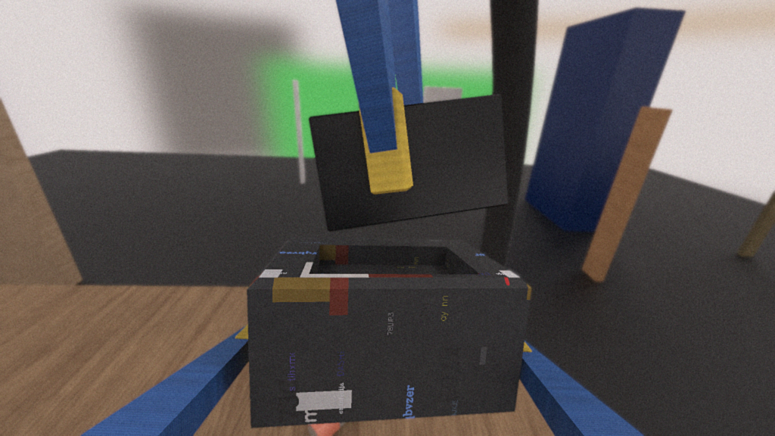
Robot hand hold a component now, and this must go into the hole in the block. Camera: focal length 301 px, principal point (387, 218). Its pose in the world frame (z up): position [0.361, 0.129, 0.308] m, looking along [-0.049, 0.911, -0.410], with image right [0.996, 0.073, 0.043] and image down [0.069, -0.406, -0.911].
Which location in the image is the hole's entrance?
(390, 257)
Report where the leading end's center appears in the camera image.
(409, 210)
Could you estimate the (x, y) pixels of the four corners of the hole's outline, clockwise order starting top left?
(319, 244), (446, 246), (480, 274), (308, 274)
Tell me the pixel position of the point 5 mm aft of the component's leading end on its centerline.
(407, 192)
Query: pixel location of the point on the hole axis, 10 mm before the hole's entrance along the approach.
(392, 224)
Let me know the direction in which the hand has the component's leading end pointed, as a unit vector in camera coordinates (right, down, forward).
[0.13, 0.98, 0.18]
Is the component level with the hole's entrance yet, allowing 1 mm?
No
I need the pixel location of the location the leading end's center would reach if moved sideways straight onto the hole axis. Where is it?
(393, 208)
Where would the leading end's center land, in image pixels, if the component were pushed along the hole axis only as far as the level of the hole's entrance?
(406, 262)
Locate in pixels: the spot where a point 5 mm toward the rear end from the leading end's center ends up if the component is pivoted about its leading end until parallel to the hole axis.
(411, 192)
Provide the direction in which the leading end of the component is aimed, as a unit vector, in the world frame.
[0.19, -0.23, -0.96]
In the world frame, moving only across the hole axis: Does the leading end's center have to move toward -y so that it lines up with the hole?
No
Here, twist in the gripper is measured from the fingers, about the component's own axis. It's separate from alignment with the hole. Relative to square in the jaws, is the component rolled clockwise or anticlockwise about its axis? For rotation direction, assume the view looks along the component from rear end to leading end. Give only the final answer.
Anticlockwise
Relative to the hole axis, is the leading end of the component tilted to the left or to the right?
Right
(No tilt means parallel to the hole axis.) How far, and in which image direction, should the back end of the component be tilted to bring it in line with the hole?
10.3° to the right
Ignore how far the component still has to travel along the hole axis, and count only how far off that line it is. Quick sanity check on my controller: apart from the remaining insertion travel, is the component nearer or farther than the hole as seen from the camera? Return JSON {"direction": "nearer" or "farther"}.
{"direction": "nearer"}
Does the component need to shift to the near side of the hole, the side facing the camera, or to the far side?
far
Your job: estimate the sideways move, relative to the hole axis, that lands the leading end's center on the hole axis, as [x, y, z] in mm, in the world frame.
[-4.8, 3.3, -0.9]
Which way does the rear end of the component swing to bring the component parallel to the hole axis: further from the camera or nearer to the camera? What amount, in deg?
1.3° further
